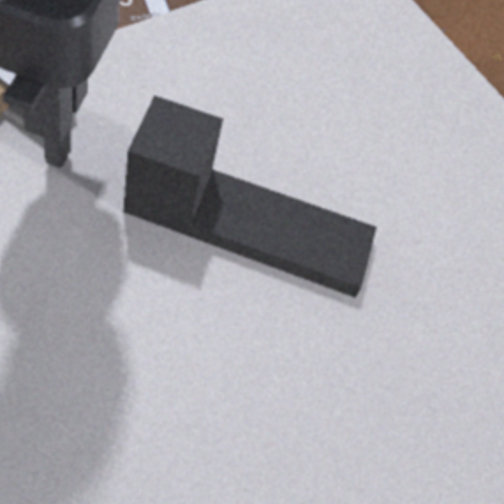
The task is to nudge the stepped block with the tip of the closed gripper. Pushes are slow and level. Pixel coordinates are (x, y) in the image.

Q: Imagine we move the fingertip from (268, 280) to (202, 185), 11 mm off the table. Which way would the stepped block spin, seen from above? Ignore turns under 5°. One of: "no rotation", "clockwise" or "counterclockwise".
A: counterclockwise
